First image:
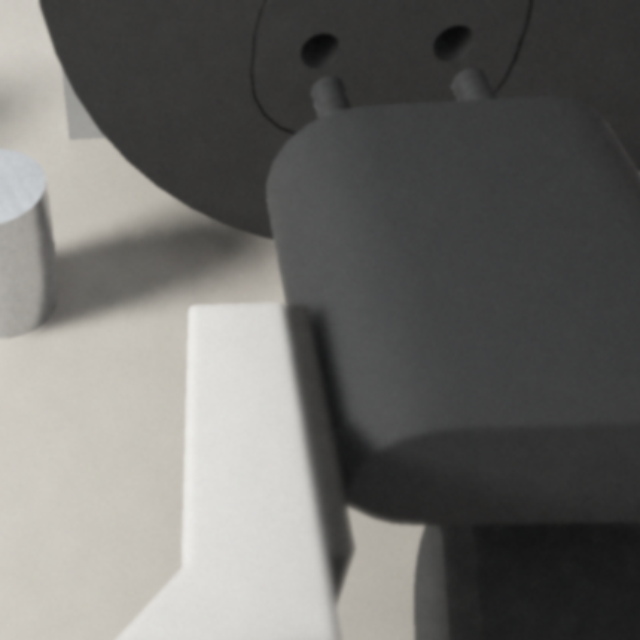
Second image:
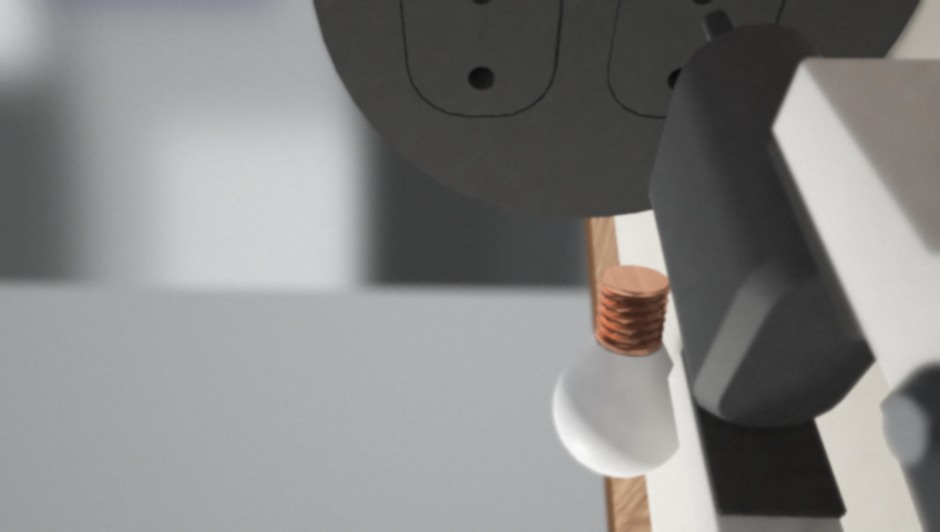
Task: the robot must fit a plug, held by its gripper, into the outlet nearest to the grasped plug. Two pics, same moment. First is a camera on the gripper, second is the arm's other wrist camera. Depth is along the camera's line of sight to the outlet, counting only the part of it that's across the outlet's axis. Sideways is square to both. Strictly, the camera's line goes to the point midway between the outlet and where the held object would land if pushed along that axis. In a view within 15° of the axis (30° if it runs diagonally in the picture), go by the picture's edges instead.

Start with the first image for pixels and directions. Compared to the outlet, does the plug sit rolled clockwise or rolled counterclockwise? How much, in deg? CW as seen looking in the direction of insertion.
0 deg
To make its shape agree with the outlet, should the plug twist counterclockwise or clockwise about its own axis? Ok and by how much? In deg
0 deg
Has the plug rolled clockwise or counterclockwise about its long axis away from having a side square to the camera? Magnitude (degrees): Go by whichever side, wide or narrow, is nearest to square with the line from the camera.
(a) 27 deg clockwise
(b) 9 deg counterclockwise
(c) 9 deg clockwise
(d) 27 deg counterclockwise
a
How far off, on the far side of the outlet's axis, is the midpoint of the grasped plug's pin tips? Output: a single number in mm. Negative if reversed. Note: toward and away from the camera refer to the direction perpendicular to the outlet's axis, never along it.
0
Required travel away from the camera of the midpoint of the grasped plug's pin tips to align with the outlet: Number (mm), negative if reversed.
0
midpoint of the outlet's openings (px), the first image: (386, 47)
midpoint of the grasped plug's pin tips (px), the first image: (396, 83)
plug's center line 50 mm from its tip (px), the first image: (502, 356)
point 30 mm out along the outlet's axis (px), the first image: (435, 174)
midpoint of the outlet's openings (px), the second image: (692, 37)
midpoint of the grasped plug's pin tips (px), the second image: (701, 67)
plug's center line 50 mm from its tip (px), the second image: (775, 270)
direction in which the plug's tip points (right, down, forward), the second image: [0.03, -0.75, 0.66]
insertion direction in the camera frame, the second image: [0.03, -0.76, 0.65]
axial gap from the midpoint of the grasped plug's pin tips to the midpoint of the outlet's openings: 10 mm
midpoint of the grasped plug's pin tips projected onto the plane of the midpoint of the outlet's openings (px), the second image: (690, 40)
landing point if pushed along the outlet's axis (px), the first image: (382, 46)
